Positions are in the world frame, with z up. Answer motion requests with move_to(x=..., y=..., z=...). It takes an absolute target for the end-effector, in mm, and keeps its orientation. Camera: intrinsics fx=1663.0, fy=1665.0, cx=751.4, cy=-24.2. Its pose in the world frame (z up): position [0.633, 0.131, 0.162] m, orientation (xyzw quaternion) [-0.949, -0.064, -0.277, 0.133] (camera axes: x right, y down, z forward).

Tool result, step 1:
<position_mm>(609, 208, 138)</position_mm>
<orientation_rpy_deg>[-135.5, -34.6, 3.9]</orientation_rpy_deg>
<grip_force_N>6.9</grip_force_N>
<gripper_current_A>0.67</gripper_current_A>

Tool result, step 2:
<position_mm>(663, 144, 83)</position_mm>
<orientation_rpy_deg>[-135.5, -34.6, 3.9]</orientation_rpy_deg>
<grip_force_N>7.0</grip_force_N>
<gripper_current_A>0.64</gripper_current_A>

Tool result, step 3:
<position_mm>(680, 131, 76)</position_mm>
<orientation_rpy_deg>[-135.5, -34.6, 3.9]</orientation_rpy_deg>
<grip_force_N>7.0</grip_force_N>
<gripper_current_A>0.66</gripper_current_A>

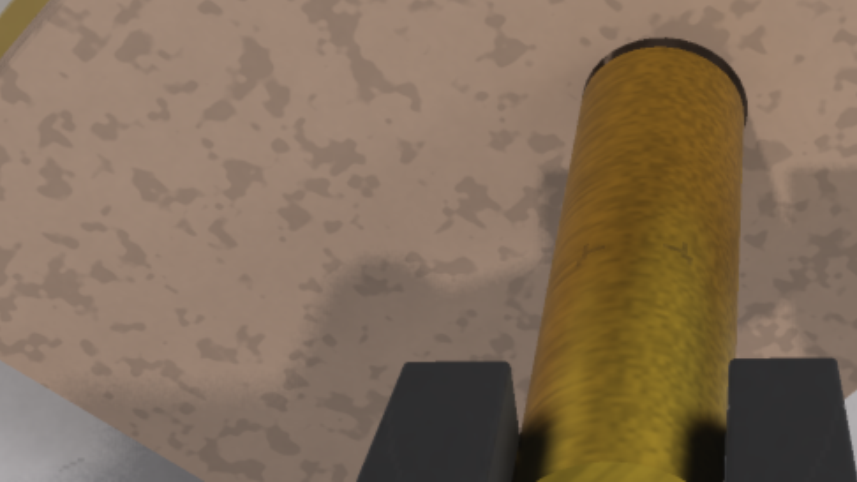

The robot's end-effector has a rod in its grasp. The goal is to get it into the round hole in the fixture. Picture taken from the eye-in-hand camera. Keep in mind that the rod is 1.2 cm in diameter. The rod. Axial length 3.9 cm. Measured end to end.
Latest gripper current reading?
0.66 A
